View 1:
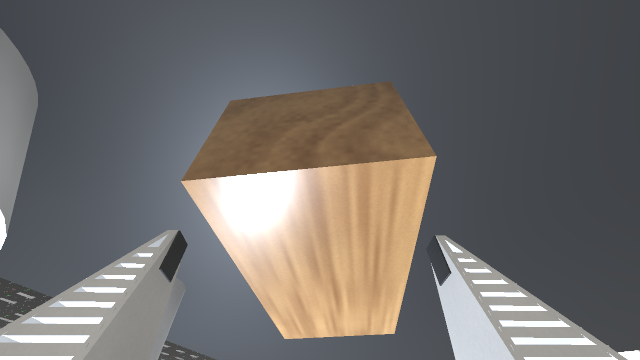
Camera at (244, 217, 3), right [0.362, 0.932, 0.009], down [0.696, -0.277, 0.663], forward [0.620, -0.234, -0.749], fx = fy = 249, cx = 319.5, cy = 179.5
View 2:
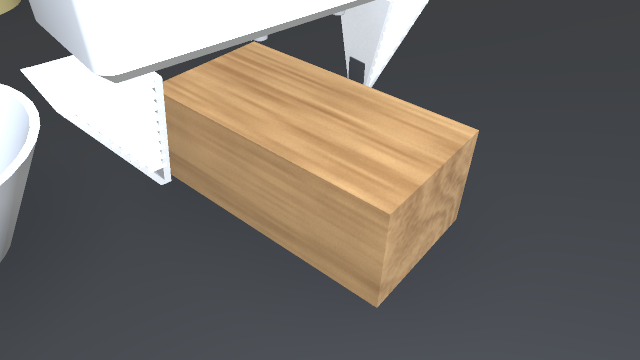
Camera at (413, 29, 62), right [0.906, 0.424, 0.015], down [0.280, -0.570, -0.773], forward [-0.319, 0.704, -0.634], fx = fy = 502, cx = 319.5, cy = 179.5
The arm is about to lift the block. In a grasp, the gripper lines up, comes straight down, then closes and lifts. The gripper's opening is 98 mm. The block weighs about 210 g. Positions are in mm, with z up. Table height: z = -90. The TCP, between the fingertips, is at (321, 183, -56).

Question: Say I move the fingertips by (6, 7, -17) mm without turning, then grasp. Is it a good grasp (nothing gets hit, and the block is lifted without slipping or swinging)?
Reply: Yes

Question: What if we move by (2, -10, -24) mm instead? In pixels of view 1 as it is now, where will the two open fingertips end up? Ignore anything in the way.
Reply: (190, 202) and (392, 207)

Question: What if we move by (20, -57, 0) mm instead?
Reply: (119, 285) and (317, 287)

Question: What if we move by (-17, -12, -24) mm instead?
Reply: (157, 175) and (380, 181)

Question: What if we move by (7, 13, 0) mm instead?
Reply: (223, 239) and (465, 244)

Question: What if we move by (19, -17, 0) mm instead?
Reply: (183, 268) and (396, 271)

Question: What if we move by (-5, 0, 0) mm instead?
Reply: (174, 229) and (428, 235)
